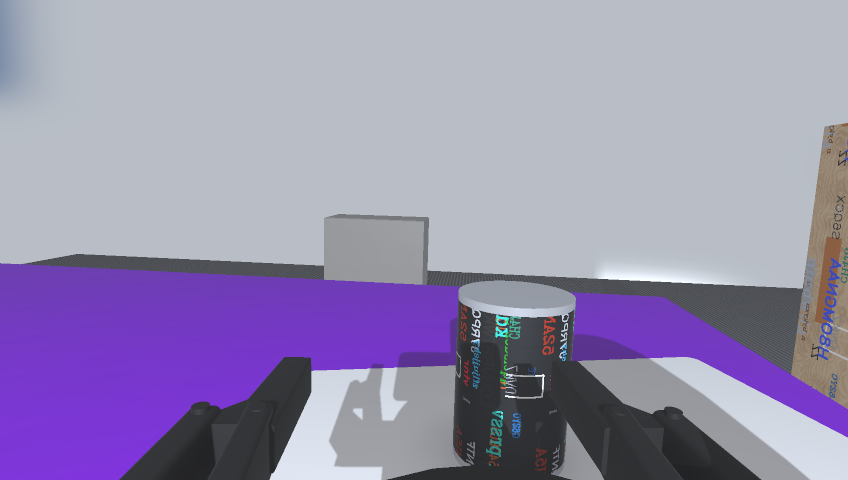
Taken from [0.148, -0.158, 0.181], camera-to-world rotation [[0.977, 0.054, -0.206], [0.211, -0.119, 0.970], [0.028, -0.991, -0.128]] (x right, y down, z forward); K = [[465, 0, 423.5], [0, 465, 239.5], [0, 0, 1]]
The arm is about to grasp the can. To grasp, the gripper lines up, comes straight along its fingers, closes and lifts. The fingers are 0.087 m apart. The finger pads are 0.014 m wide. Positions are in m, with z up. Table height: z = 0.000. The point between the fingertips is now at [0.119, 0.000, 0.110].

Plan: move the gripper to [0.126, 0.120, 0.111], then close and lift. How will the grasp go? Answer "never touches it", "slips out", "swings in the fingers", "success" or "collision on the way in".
collision on the way in

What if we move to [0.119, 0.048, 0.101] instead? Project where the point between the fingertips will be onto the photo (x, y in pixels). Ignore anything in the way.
[451, 353]

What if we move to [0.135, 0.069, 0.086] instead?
[489, 369]

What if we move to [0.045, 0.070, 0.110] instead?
[324, 308]
